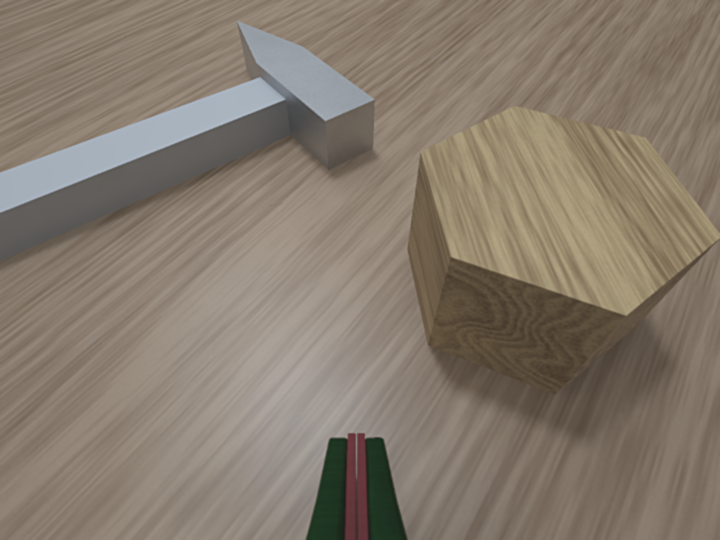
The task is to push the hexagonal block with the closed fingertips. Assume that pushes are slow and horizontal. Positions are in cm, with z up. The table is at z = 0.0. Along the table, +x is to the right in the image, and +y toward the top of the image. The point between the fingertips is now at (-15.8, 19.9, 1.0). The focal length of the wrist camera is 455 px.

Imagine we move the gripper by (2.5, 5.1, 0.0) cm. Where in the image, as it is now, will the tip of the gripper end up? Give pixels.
(450, 262)

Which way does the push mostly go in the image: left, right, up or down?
up

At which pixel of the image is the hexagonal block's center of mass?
(534, 243)

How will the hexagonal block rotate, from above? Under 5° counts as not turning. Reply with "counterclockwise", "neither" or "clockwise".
clockwise
